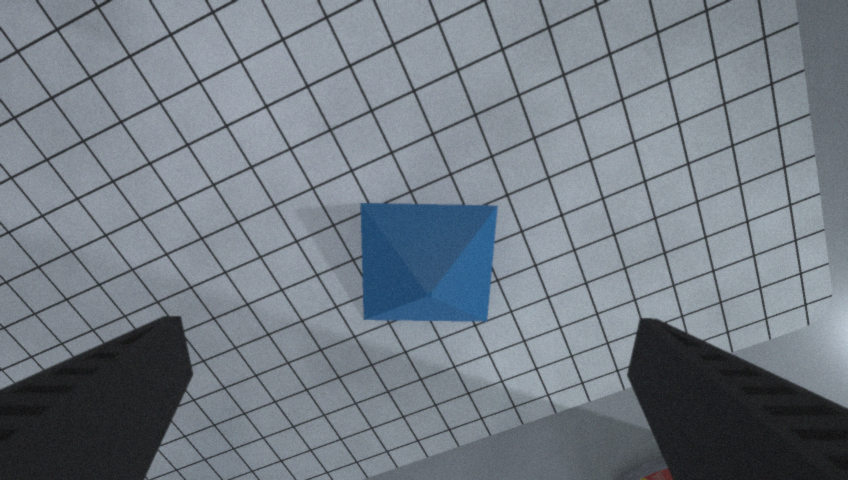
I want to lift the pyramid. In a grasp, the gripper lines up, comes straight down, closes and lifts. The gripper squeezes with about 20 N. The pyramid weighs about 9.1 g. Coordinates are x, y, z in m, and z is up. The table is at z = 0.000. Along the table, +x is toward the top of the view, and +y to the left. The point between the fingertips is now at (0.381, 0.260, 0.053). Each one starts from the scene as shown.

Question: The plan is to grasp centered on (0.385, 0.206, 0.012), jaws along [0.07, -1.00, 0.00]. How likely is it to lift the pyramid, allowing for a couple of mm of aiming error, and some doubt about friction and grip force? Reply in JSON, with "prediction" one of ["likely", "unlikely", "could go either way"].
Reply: {"prediction": "unlikely"}

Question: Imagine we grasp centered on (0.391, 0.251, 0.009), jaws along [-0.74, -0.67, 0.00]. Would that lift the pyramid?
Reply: No.
